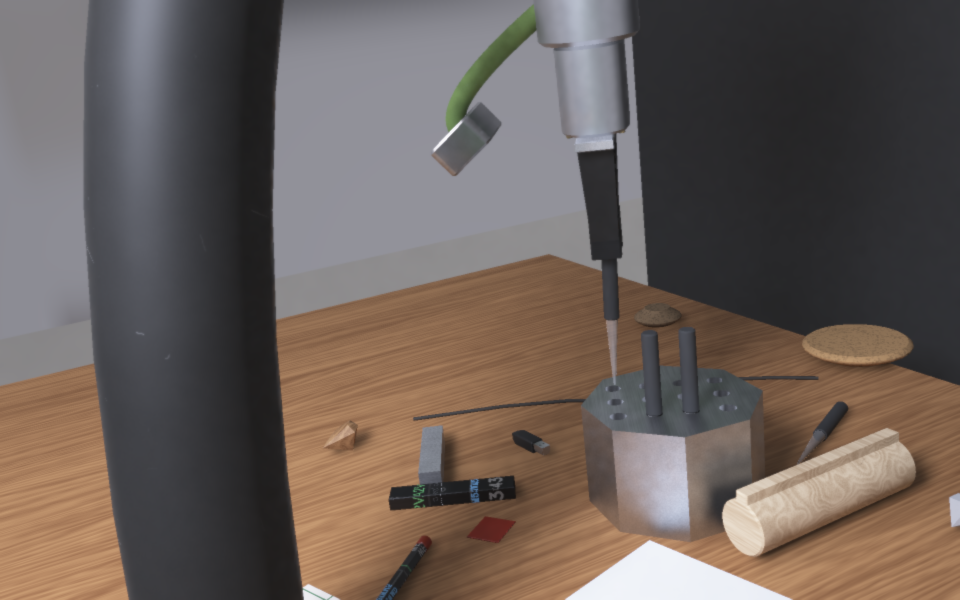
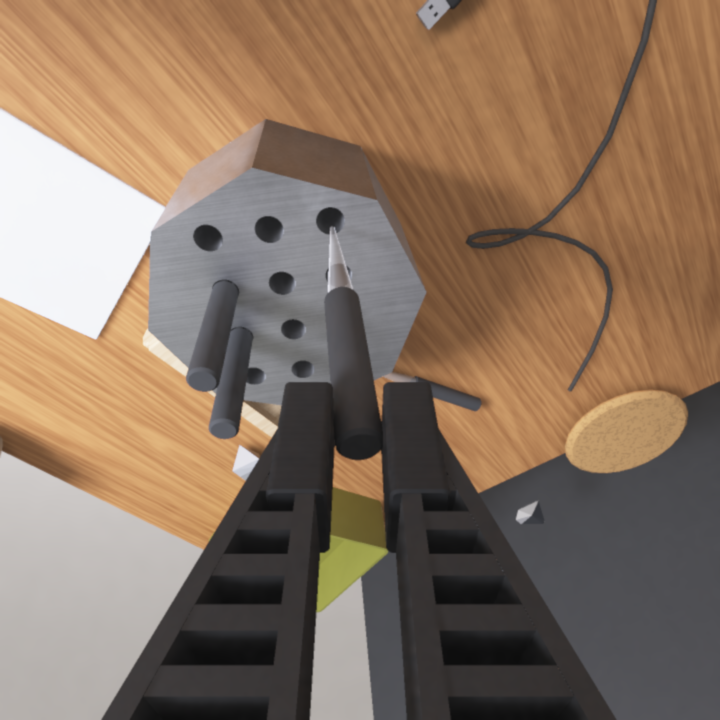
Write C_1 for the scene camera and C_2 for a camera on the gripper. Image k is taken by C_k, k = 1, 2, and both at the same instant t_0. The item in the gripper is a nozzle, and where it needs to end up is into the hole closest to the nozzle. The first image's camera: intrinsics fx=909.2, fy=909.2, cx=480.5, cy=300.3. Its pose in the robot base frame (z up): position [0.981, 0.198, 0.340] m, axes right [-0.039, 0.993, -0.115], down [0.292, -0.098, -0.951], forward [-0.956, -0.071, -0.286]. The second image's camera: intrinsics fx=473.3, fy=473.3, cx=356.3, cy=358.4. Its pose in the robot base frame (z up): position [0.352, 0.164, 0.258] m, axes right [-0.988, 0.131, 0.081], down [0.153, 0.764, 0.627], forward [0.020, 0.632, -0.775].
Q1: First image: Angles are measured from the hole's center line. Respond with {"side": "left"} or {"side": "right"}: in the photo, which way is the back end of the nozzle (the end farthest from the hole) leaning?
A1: {"side": "right"}
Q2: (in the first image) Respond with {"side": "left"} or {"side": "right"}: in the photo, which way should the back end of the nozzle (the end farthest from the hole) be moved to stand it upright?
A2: {"side": "left"}
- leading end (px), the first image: (614, 384)
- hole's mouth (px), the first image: (612, 388)
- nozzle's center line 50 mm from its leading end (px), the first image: (611, 319)
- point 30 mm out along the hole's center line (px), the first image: (609, 350)
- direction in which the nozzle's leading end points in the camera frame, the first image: [0.08, 0.96, 0.28]
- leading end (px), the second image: (332, 228)
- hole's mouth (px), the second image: (330, 221)
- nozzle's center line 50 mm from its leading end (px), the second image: (341, 298)
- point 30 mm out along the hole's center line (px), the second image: (333, 255)
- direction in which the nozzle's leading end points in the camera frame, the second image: [-0.10, -0.65, 0.75]
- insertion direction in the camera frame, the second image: [-0.08, -0.63, 0.77]
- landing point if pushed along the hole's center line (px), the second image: (332, 225)
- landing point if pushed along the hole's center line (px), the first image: (615, 388)
